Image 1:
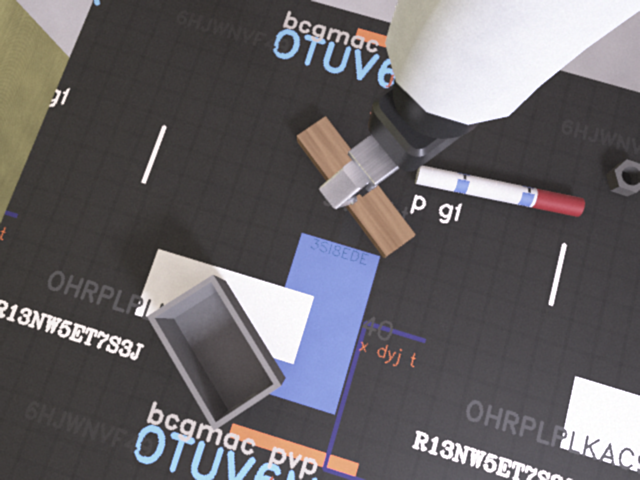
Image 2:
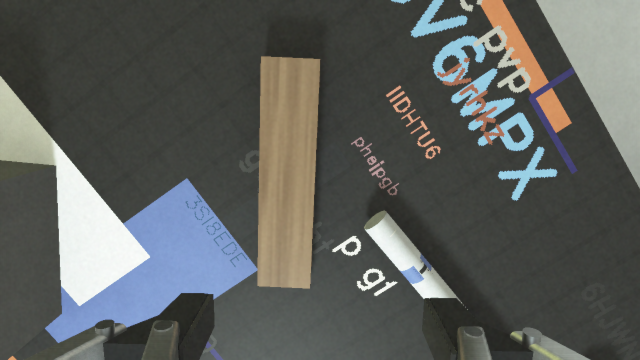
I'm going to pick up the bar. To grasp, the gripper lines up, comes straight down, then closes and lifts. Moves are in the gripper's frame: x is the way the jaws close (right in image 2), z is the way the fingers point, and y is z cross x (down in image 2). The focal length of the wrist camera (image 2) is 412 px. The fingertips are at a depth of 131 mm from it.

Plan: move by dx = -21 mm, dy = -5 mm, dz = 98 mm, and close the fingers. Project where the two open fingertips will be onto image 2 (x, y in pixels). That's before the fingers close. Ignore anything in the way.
(221, 208) and (341, 210)

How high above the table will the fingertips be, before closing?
17 mm

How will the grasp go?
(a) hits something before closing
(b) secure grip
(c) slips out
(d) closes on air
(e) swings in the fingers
d

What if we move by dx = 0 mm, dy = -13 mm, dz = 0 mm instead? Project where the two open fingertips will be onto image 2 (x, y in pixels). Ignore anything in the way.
(213, 272) and (425, 276)

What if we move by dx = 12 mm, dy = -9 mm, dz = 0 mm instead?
(251, 283) and (463, 287)

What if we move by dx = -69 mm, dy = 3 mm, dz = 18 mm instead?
(36, 288) and (218, 292)

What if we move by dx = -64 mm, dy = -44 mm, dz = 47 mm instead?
(84, 149) and (246, 152)

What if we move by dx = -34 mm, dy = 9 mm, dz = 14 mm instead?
(131, 310) and (316, 313)

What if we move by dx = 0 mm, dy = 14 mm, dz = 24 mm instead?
(231, 312) and (405, 315)

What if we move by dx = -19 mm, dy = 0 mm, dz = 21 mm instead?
(177, 279) and (357, 283)
